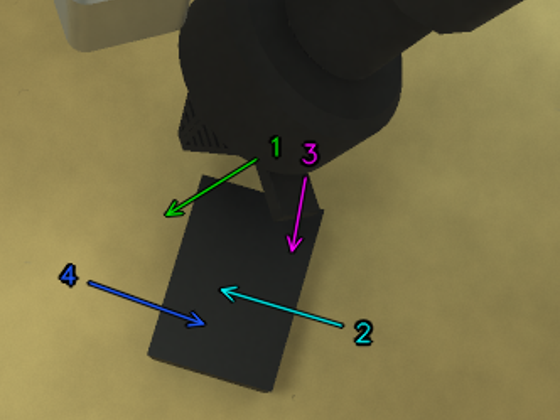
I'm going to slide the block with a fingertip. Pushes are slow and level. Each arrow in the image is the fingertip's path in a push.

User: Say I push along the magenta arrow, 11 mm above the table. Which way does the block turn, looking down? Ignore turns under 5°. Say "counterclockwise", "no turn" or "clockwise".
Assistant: clockwise
